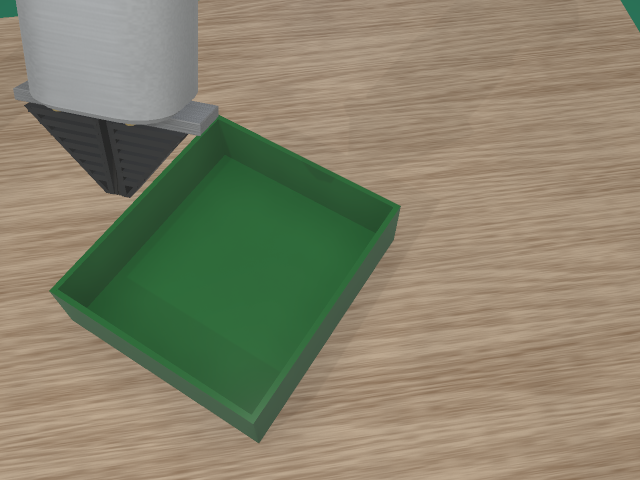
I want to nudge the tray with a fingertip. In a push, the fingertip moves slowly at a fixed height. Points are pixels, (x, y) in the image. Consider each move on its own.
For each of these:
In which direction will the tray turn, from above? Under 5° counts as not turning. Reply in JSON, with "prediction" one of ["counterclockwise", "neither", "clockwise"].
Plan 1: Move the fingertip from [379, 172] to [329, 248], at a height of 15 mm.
{"prediction": "clockwise"}
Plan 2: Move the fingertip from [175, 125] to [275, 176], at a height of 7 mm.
{"prediction": "clockwise"}
